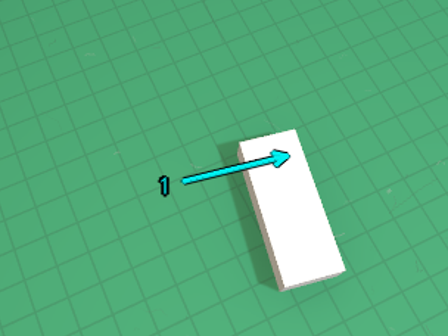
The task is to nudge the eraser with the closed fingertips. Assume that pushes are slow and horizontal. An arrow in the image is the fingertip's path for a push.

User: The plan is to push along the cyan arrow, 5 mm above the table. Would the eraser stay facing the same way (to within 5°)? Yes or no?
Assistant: No
